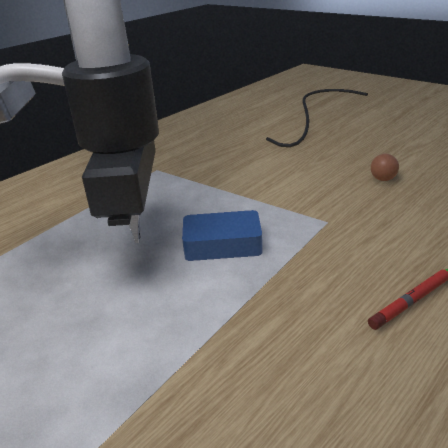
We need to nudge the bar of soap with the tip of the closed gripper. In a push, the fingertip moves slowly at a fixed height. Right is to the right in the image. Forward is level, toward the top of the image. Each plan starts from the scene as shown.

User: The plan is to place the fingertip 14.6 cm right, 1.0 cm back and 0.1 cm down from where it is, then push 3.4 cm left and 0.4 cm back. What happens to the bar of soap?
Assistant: It slides, and turns clockwise by about 5° (seen from above).

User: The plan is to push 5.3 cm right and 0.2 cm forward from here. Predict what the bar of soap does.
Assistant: It slides along with almost no turn.

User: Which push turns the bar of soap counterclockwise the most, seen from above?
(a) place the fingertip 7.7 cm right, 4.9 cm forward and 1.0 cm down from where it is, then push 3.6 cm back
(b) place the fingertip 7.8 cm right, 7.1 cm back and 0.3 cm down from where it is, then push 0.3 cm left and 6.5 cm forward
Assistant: (a)

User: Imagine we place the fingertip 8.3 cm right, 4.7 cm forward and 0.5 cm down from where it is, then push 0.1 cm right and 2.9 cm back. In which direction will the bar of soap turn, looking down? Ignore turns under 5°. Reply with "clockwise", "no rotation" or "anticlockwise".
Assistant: no rotation

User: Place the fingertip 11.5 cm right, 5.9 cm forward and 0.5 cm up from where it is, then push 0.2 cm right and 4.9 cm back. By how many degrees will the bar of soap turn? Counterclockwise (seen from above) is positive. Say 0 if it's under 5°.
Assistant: -27

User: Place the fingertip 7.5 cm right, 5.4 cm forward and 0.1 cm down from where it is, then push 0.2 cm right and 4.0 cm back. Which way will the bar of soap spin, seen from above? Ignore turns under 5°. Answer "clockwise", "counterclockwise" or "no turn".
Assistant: counterclockwise

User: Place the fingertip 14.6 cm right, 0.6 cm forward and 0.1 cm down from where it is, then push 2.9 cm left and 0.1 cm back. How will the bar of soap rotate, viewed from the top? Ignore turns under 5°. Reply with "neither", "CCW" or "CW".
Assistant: neither

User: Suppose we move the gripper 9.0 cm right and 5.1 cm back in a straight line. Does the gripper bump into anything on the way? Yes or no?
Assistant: Yes

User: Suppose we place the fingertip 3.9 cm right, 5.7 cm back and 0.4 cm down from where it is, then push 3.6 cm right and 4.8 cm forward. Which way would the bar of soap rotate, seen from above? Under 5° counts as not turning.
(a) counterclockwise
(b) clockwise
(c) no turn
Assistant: b

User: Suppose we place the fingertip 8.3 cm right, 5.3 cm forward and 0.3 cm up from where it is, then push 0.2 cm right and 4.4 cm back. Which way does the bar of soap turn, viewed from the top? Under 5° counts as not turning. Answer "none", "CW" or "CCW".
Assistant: none

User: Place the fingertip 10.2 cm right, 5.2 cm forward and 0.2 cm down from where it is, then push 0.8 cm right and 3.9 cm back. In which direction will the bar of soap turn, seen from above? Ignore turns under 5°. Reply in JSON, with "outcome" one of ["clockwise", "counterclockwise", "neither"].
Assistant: {"outcome": "clockwise"}

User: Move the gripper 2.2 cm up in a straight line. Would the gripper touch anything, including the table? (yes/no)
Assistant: no
